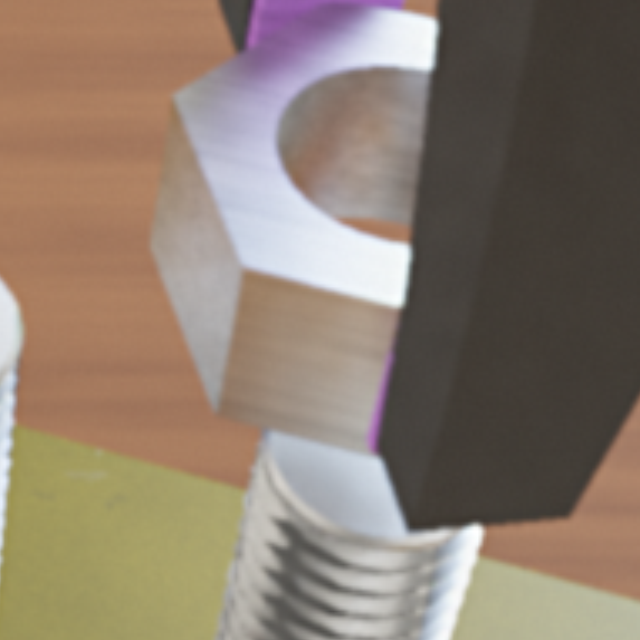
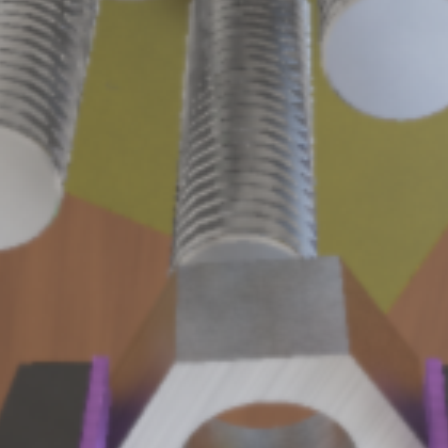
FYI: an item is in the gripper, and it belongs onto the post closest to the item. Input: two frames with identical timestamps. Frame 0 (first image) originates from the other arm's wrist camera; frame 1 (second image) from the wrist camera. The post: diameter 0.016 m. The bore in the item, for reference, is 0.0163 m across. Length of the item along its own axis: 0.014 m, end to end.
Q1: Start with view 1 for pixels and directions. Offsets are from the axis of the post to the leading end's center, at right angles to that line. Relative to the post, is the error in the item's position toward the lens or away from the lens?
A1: Away from the lens
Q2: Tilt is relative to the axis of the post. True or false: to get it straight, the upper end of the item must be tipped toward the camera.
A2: True
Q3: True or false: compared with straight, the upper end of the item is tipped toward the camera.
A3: False
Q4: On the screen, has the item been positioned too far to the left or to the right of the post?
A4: It has been positioned too far to the left.
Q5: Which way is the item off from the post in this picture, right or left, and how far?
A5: Left, 2.6 mm
